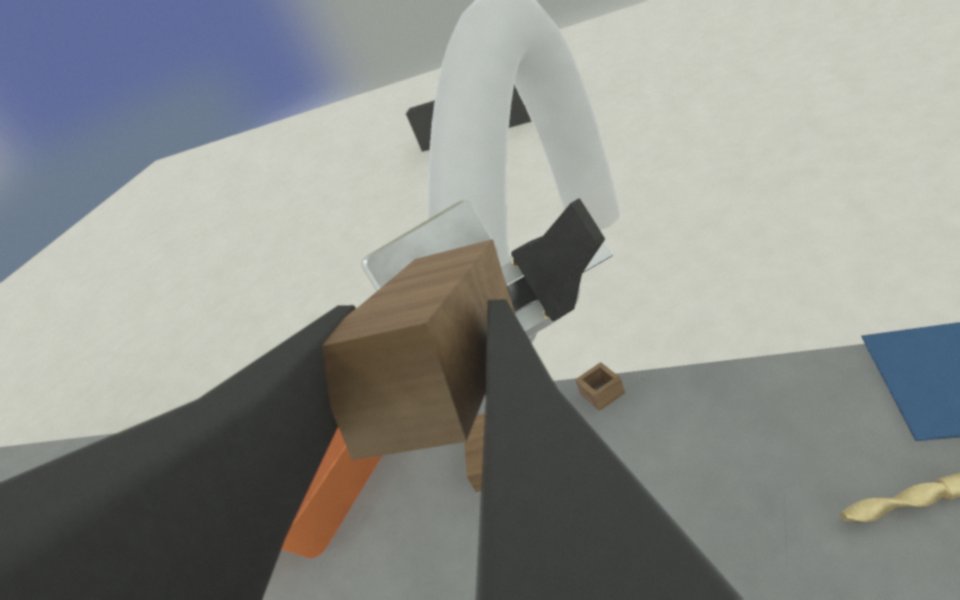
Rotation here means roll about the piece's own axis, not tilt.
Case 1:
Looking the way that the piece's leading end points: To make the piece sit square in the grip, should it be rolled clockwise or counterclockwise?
Clockwise
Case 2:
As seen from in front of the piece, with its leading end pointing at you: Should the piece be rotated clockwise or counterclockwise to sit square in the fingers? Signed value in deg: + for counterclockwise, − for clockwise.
14
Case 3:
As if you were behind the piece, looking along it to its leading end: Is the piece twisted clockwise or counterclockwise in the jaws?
Counterclockwise
